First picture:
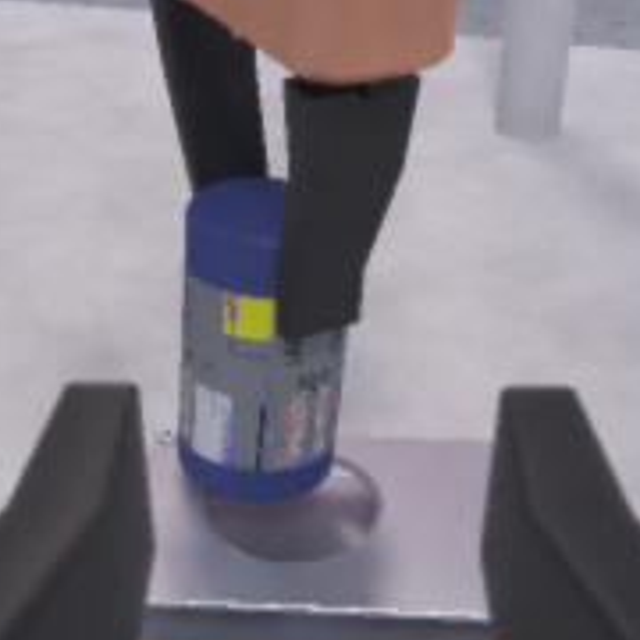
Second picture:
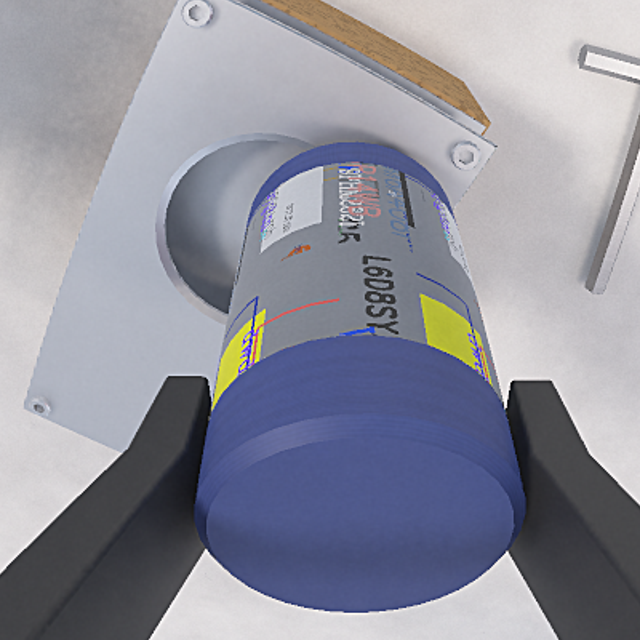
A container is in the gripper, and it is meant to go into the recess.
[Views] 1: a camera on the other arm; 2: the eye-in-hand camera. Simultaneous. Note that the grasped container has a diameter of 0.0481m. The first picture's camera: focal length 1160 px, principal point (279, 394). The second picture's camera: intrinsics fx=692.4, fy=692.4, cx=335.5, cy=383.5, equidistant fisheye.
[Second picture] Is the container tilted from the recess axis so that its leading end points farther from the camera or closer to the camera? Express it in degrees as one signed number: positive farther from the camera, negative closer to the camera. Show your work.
Leading end at (351, 233)
50 mm back along its center line: (355, 378)
If it were straight, that would be at (346, 353)
The difference has a component of 24.4 px farther from the camera
At about 4.72 px/mm, that's 24.4 / 4.72 = 5.2 mm
Its rear end leans asin(5.2 / 50) = 6° that way, so its leading end points closer to the camera
Answer: -6
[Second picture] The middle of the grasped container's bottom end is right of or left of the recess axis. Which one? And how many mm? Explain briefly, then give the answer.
Leading end at (351, 233), recess at (263, 240)
Gap along the axis ≈ 2.7 mm
Pushed straight in, it lands at (351, 228)
Its miss has a component of 84.3 px right
Scale that way ≈ 4.2 px/mm
Offset = 84.3 / 4.2 = 20.1 mm
Answer: right, 20.1 mm
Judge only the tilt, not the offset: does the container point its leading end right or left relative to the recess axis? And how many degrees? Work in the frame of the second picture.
left, 3°
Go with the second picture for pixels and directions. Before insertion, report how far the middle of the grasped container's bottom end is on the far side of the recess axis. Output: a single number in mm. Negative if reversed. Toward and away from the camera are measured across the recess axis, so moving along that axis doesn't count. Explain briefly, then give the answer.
The second picture: leading end at (351, 233), recess at (263, 240)
The first picture: leading end at (254, 460), recess at (293, 503)
Let g be the gap along the axis, d the offset away from the second picture's camera, and s the offset to the right in the second picture
s ≈ 20.1 mm
In the second picture it looks -7.4 mm out along the axis: 0.44 g + 0.89 d - 0.12 s = -7.4
In the first picture it looks 13.4 mm out along the axis: 0.76 g + 0.17 d + 0.63 s = 13.4
Solving: g = 2.5 mm, d = -6.8 mm
Answer: -6.8
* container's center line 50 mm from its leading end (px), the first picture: (265, 317)
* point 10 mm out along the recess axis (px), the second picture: (258, 258)
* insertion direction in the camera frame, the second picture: [0.03, -0.60, 0.80]
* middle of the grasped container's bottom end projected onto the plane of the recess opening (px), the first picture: (255, 467)
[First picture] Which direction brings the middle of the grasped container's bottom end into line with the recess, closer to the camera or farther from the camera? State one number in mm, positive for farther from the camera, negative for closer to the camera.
-17.8
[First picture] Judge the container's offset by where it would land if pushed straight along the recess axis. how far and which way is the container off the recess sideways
11.5 mm left
